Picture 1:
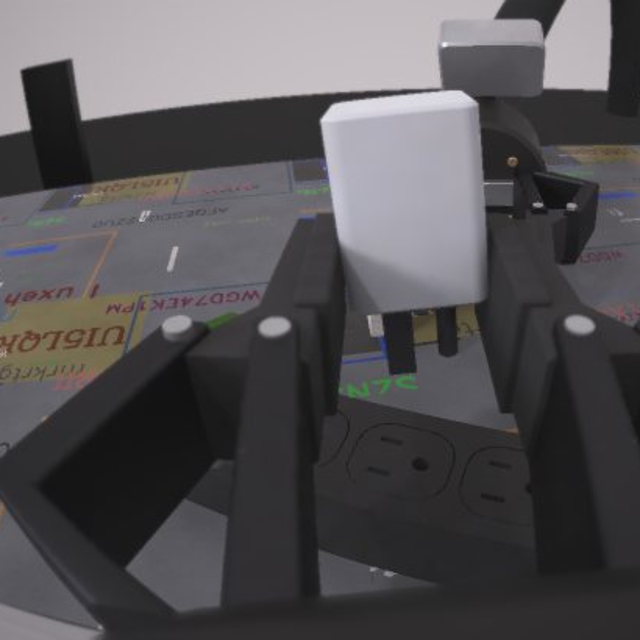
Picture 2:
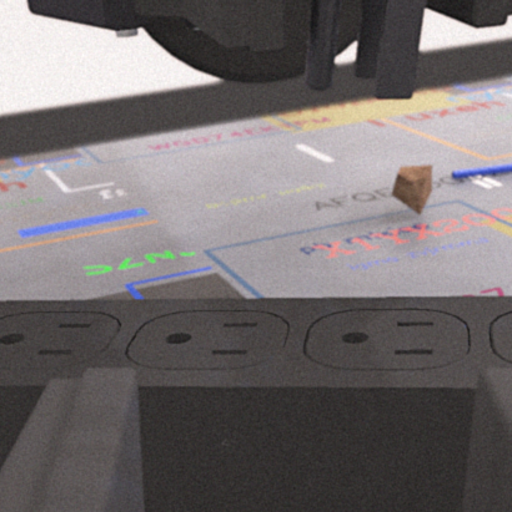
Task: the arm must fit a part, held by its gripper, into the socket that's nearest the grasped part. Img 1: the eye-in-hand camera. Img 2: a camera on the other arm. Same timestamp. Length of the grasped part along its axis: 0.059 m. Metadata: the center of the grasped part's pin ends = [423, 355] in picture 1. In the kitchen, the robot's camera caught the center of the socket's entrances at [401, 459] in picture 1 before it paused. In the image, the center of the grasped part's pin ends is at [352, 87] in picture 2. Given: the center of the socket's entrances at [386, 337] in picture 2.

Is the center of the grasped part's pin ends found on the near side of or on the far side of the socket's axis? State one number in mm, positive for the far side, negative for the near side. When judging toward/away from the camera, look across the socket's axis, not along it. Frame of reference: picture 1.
-4.7
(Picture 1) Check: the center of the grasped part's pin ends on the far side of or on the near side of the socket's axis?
Near side
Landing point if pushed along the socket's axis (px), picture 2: [357, 330]
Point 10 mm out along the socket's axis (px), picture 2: [386, 286]
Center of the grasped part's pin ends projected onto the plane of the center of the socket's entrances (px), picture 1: [416, 472]
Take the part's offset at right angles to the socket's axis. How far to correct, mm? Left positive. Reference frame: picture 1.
4.6 mm
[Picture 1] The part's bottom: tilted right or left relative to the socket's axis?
Right
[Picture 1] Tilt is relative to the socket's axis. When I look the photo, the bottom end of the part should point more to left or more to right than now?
left
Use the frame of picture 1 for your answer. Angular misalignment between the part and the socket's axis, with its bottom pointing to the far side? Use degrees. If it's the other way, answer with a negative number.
-5
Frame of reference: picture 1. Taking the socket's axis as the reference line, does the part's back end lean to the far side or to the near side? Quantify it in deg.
Far side, 5°
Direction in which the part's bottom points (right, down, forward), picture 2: [-0.05, 0.82, 0.58]
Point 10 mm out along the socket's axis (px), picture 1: [402, 437]
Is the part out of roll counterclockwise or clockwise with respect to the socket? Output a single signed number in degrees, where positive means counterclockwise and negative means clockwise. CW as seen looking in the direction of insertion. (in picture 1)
+19
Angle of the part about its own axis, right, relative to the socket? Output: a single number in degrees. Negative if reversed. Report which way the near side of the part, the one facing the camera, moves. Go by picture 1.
+19
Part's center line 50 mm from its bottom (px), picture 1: [402, 146]
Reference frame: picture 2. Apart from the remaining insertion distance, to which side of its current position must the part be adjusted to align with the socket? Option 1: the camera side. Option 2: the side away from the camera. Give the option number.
1
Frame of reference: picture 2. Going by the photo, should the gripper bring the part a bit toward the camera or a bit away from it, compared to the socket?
A bit toward the camera, 3.7 mm.
